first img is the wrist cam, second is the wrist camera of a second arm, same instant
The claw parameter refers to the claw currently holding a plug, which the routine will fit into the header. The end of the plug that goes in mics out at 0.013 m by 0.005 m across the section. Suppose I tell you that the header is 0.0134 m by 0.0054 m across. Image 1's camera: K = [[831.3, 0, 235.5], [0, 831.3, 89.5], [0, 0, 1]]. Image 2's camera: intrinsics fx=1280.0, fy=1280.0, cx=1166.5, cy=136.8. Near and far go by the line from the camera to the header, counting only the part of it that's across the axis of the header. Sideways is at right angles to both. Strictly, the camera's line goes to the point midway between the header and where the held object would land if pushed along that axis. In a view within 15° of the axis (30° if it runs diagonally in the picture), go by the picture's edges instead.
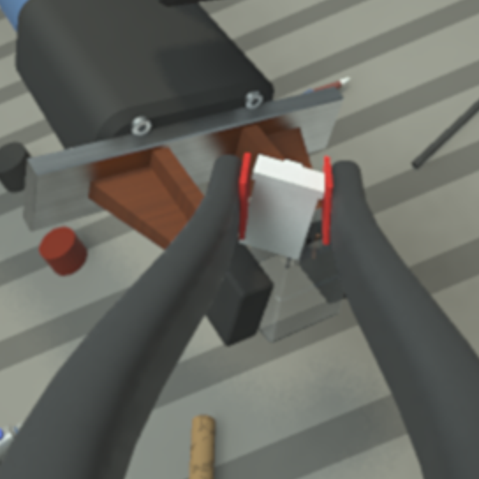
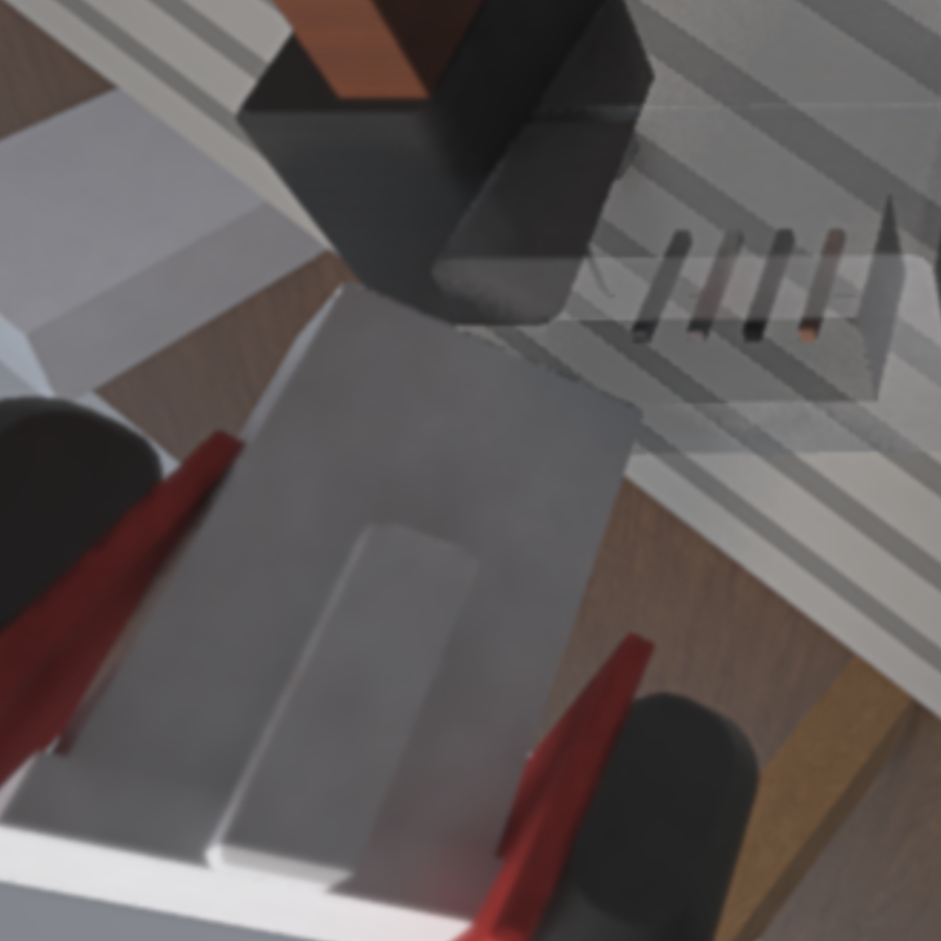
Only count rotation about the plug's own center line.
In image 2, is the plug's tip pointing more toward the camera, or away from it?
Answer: away
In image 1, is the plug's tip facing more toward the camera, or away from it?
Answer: away
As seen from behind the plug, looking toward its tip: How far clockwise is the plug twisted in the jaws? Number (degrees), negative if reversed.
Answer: 8
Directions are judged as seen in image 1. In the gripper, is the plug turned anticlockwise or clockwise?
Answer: clockwise
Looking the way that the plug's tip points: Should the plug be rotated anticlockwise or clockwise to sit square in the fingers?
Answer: anticlockwise
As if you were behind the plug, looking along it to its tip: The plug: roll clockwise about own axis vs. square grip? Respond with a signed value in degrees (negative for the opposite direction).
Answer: 8
